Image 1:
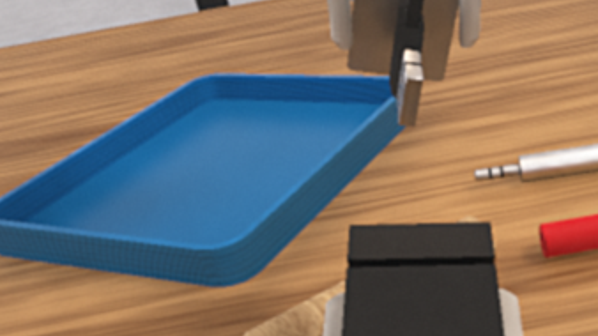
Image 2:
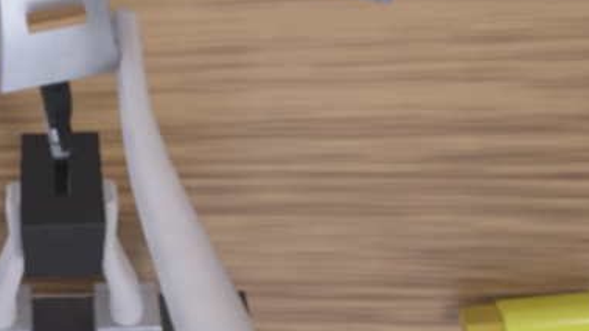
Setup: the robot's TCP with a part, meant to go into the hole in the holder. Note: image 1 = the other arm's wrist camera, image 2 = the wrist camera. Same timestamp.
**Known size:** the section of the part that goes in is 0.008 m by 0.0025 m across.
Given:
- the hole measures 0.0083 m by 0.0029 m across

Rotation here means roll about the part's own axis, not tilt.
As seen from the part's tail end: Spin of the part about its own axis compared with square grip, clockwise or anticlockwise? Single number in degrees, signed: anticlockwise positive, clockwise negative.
10
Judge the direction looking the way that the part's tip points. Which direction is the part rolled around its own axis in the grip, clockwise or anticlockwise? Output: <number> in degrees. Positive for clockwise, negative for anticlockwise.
-10
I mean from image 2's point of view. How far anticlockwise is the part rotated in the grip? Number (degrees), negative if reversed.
10
